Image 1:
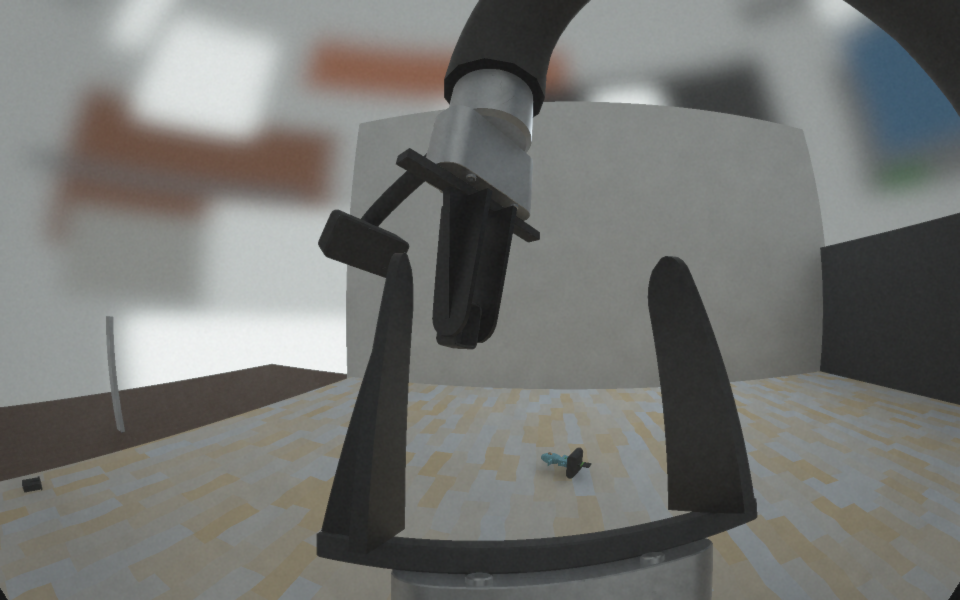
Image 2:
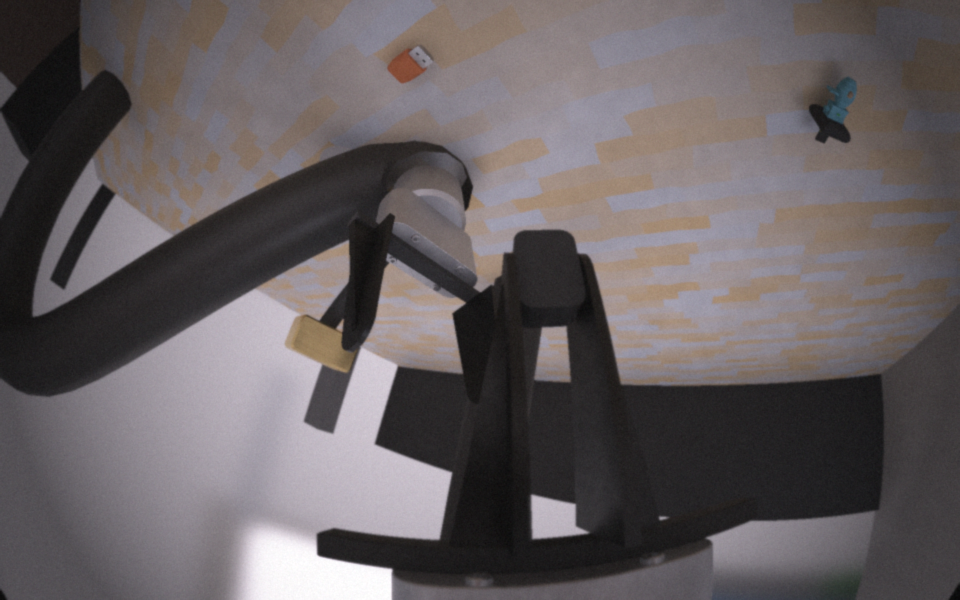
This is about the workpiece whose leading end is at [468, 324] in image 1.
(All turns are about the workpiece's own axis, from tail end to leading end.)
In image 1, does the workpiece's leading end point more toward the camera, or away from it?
Toward
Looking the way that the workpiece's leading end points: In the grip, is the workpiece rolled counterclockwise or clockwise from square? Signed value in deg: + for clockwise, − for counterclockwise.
-1.2
